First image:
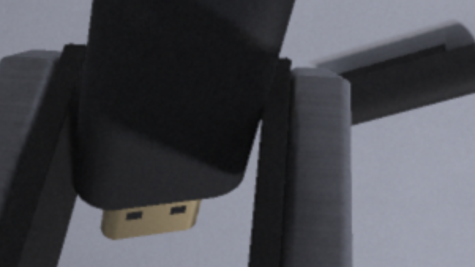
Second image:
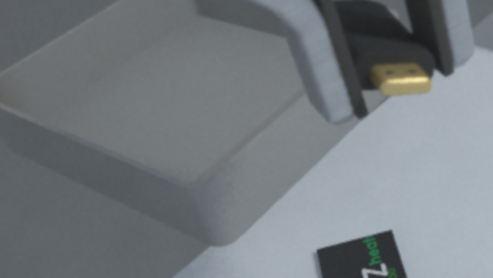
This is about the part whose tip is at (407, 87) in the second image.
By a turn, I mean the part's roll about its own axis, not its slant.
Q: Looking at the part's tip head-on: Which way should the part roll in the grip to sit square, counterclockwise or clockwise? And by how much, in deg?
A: 19° counterclockwise

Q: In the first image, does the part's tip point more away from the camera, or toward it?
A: Away
